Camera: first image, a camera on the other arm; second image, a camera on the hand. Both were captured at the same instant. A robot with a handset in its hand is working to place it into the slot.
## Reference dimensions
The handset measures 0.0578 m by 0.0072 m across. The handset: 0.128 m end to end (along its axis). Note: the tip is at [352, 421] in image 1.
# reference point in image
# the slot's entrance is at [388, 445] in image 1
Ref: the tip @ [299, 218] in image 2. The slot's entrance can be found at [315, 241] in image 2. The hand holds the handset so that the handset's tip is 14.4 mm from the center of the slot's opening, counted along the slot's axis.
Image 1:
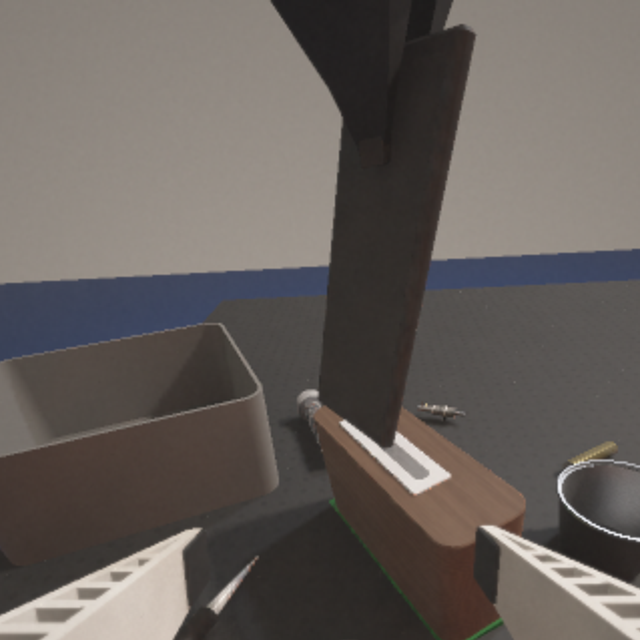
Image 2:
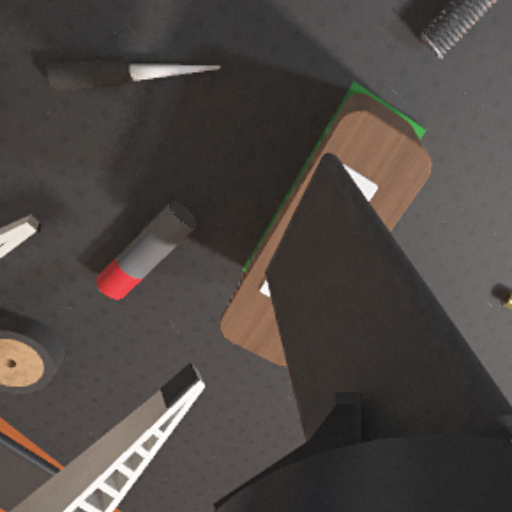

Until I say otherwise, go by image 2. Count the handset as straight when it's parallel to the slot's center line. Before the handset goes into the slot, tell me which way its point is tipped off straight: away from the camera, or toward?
Toward

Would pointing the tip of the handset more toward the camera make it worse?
Yes

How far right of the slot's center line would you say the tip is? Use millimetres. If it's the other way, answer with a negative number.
-9.0

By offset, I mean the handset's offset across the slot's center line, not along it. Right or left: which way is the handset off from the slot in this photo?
It's off to the left.

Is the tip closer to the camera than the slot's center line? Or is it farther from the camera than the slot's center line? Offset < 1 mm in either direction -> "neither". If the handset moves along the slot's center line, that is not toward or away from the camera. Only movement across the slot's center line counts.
closer

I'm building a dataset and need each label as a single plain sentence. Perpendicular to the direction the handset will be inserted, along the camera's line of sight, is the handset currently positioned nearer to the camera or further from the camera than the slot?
It is positioned nearer to the camera.

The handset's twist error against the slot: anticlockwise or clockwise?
The twist error is anticlockwise.

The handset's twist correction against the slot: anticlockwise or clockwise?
The twist correction is clockwise.

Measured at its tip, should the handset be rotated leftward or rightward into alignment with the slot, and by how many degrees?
Rightward, 19°

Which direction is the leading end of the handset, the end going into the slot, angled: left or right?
left

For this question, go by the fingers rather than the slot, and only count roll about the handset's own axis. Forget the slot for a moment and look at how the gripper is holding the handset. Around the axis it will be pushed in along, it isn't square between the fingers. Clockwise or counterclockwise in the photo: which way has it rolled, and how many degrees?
clockwise, 30 degrees

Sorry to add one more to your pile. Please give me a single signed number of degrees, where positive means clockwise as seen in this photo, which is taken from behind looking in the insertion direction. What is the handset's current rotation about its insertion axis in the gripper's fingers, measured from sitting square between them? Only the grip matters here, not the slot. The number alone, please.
30
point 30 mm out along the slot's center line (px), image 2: [308, 270]
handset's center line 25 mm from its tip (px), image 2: [312, 250]
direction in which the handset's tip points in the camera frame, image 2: [-0.28, -0.54, 0.80]
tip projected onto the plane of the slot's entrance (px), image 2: [303, 207]
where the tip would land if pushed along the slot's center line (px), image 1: [356, 445]

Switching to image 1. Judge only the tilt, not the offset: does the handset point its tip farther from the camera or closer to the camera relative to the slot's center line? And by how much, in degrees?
10° closer

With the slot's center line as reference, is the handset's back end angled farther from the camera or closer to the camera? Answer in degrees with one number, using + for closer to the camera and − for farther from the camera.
-10
